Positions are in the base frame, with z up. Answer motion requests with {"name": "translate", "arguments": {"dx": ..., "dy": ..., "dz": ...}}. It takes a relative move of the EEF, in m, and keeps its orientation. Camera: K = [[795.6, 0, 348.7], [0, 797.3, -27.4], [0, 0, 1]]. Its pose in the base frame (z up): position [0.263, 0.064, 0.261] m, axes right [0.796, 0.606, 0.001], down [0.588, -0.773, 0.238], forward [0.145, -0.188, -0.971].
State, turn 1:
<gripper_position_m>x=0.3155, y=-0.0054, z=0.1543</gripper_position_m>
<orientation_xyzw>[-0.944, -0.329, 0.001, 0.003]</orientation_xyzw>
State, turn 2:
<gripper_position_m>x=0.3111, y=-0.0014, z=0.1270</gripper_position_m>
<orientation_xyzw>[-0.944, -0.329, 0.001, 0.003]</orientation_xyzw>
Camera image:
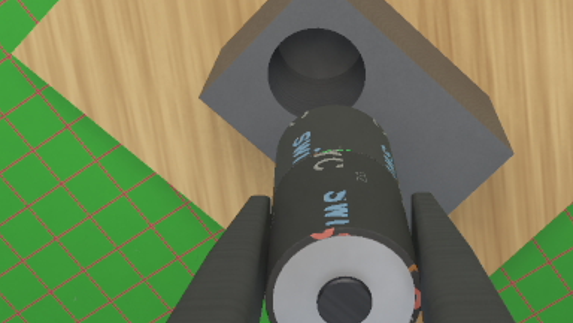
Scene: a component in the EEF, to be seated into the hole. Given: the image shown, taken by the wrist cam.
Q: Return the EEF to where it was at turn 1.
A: {"name": "translate", "arguments": {"dx": 0.0044, "dy": -0.0040, "dz": 0.0273}}
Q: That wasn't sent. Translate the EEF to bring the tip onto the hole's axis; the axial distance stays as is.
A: {"name": "translate", "arguments": {"dx": -0.0071, "dy": 0.0006, "dz": 0.0000}}
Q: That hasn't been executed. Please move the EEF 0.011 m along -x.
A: {"name": "translate", "arguments": {"dx": -0.0110, "dy": 0.0000, "dz": 0.0000}}
